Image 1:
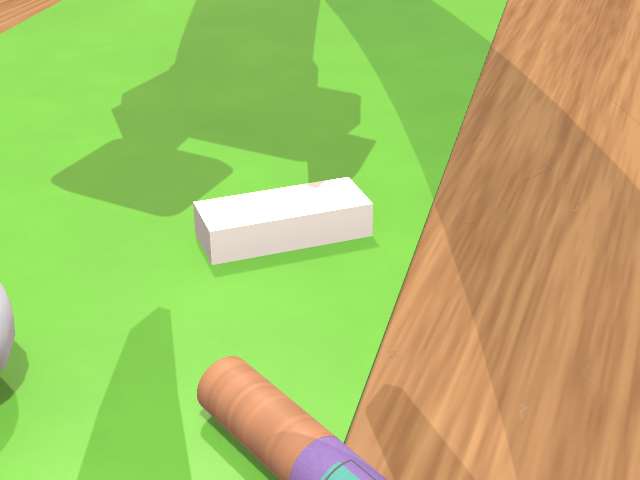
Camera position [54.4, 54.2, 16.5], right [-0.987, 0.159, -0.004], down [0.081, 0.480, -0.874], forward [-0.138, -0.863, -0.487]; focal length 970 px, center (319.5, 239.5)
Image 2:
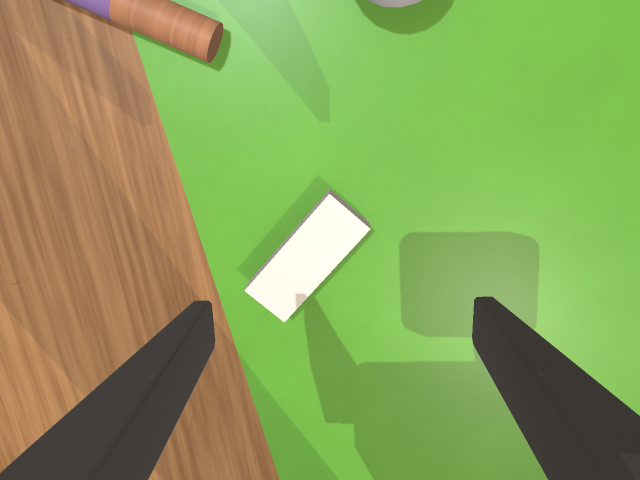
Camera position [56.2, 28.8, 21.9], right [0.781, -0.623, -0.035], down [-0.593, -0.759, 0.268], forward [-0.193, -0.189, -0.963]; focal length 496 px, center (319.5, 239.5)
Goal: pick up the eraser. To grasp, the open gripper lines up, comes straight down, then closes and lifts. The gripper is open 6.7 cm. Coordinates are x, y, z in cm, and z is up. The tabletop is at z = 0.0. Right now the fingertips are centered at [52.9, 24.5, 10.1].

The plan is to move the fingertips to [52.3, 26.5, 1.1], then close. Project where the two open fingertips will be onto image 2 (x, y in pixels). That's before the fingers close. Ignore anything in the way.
[221, 205] and [378, 202]

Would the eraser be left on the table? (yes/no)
yes
